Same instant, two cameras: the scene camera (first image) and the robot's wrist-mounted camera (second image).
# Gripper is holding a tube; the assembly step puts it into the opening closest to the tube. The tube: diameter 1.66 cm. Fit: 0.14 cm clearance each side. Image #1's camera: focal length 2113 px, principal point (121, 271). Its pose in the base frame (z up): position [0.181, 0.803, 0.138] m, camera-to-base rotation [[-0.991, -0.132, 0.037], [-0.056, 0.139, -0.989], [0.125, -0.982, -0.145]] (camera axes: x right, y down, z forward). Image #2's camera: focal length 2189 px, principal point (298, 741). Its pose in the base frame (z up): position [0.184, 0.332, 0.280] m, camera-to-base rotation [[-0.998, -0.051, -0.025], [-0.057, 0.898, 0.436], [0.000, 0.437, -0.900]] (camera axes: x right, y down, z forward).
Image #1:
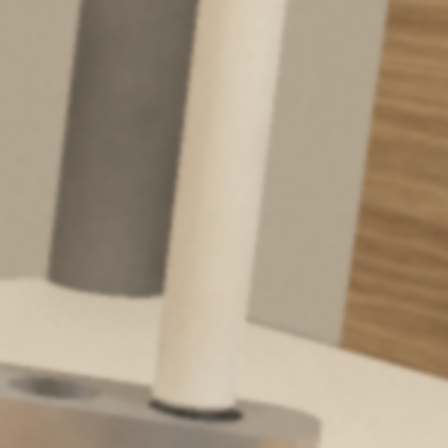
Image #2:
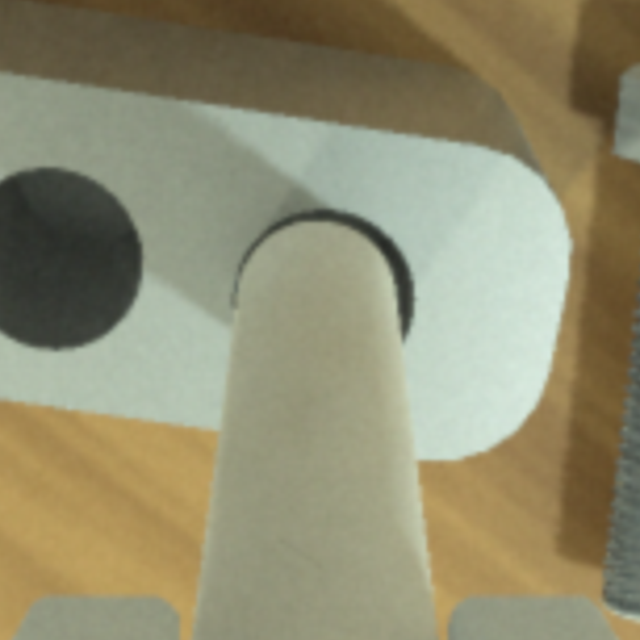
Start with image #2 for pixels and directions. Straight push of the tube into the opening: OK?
Yes. It's lined up and straight, so push it straight in.
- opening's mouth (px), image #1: (195, 410)
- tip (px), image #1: (192, 402)
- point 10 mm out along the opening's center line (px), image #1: (202, 360)
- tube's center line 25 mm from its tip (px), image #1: (208, 277)
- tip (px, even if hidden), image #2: (316, 297)
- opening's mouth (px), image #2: (323, 301)
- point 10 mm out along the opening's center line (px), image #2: (324, 326)
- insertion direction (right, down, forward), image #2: [0.00, -0.44, 0.90]
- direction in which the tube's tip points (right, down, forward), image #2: [0.01, -0.44, 0.90]
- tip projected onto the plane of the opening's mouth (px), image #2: (316, 294)
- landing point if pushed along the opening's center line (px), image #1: (191, 409)
